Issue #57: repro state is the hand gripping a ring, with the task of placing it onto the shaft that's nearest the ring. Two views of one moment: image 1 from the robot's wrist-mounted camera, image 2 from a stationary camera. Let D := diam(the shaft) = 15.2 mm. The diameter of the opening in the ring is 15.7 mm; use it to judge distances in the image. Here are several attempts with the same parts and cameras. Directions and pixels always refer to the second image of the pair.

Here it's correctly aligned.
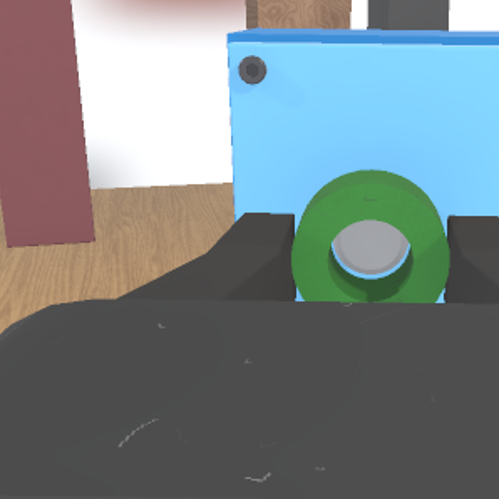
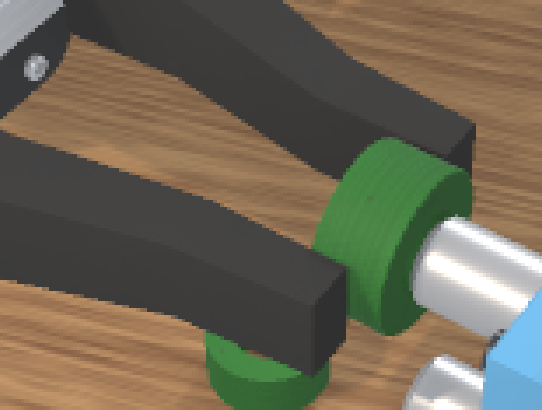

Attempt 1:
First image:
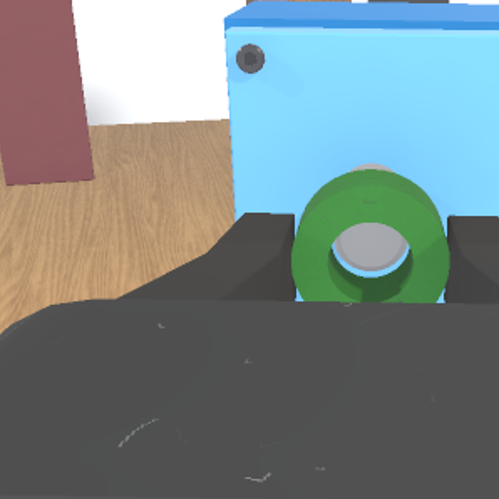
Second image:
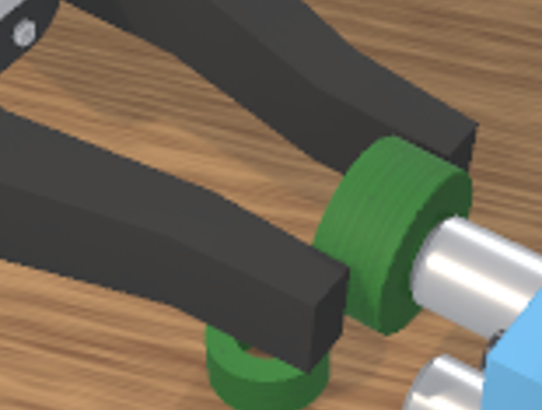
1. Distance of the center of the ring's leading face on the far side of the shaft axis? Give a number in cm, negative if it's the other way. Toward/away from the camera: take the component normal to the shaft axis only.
0.0
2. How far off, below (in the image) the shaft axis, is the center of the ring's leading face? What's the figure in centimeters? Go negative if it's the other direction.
0.0
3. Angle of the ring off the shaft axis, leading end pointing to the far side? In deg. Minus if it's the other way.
+1.7
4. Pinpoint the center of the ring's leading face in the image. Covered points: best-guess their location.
(426, 254)
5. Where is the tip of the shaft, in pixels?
(430, 256)
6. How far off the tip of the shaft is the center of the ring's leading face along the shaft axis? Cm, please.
0.1 cm

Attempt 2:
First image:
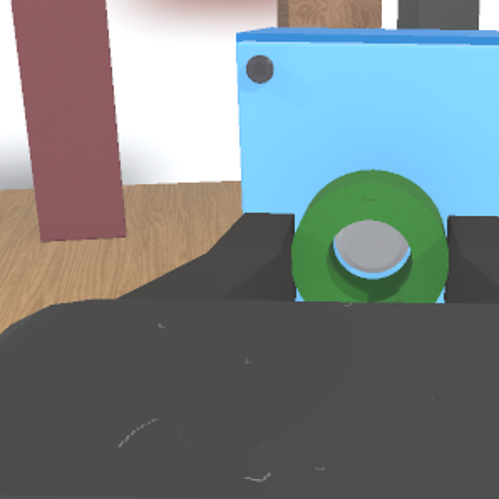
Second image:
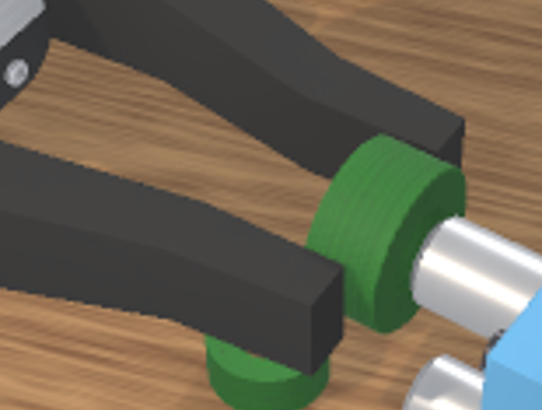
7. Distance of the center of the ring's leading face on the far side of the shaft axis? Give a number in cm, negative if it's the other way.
0.0
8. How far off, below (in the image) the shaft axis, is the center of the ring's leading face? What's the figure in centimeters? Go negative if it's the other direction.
0.0
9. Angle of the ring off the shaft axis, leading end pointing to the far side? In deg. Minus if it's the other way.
0.0
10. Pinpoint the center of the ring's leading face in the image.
(421, 252)
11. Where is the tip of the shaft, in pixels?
(430, 256)
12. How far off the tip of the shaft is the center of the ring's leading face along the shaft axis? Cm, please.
0.2 cm
